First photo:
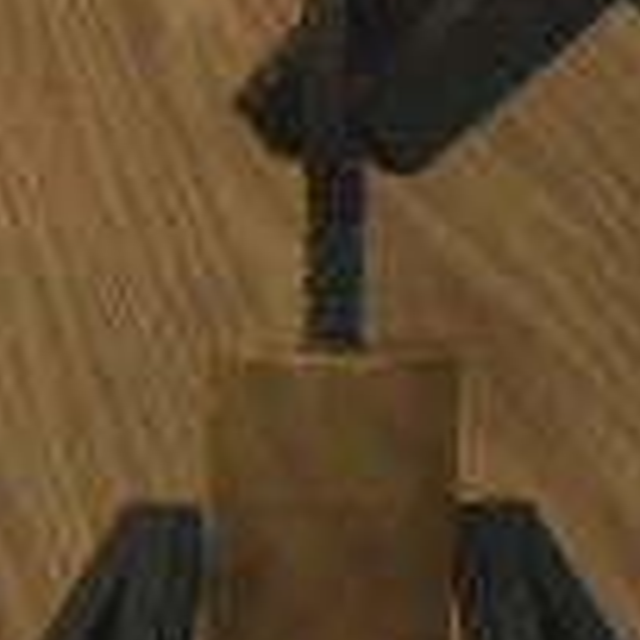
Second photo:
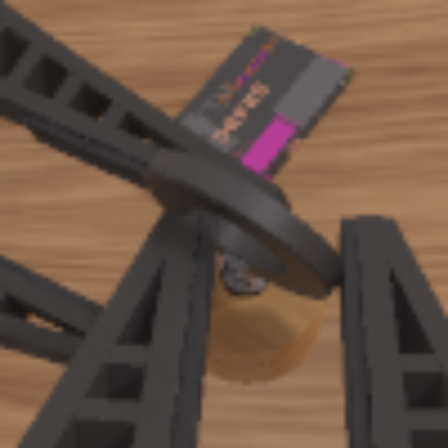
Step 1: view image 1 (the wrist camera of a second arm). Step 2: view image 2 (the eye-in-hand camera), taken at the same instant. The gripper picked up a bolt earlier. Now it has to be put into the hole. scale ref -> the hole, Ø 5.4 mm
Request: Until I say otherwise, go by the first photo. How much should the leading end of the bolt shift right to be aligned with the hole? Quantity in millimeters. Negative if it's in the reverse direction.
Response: 0.1
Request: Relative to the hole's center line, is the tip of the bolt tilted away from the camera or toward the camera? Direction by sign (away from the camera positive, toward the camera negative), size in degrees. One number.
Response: 0
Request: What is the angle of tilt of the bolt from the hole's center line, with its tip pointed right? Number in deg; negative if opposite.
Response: 0
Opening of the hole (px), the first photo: [332, 347]
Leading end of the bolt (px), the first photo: [331, 345]
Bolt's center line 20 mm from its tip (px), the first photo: [337, 71]
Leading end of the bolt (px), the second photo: [246, 274]
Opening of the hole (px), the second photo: [245, 274]
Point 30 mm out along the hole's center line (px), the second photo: [240, 200]
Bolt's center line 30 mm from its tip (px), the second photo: [240, 198]
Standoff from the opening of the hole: 0.2 mm
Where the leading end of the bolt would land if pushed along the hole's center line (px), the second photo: [246, 274]
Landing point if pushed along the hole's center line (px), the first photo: [331, 347]
